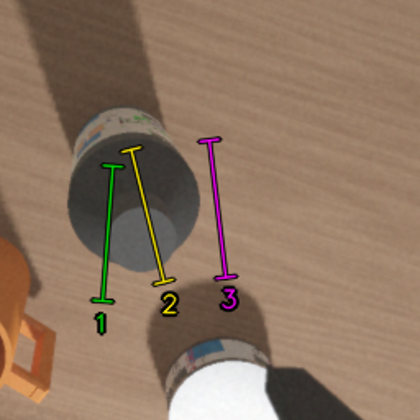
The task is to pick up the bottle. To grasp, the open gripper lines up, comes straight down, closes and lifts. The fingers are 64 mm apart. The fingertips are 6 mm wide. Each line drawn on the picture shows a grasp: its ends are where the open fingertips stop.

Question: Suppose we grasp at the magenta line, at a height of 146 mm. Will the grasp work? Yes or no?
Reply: No
